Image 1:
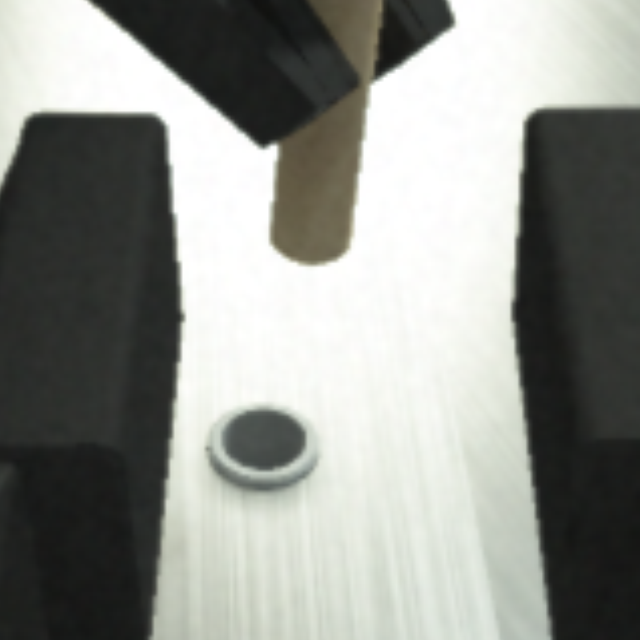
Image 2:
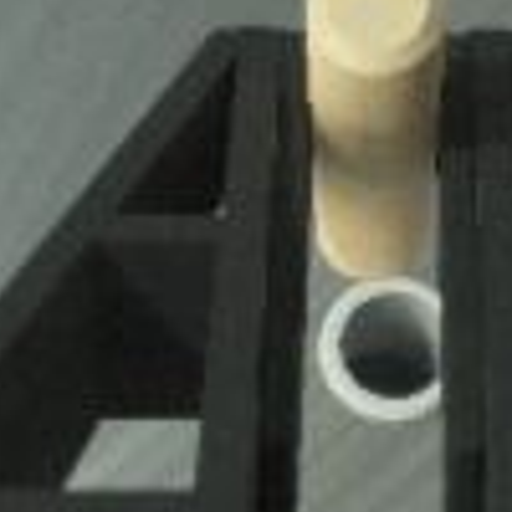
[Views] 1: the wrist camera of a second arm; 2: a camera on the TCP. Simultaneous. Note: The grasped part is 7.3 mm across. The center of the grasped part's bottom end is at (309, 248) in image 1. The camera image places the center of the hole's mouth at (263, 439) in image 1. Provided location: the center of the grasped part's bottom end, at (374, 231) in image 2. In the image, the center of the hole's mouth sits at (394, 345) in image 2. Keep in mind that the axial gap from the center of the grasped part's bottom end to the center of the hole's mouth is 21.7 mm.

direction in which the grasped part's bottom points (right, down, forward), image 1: [-0.10, 0.85, 0.52]
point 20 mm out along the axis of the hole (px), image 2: (415, 267)
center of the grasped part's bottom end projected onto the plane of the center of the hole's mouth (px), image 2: (355, 318)
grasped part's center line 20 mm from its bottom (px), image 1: (331, 46)

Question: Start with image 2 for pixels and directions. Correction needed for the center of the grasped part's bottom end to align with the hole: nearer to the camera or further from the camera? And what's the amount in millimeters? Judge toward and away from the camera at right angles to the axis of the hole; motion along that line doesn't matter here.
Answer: nearer, 1.2 mm
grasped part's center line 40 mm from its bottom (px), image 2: (376, 2)
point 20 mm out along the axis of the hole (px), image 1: (270, 270)
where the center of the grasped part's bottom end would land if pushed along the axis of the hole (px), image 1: (298, 432)
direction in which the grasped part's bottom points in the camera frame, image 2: [-0.08, 0.37, 0.93]

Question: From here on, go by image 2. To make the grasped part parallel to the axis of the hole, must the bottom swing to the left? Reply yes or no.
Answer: yes

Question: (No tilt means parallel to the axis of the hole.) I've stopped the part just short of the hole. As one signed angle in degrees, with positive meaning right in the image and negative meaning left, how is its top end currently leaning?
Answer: -3°

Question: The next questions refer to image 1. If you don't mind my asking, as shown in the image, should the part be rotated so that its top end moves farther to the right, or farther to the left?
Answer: Its top end should move 2° farther to the left.

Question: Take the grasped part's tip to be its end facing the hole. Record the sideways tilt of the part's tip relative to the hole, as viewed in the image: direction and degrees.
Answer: Left, 2°

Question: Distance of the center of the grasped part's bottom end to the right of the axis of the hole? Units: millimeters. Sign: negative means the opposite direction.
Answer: 3.2
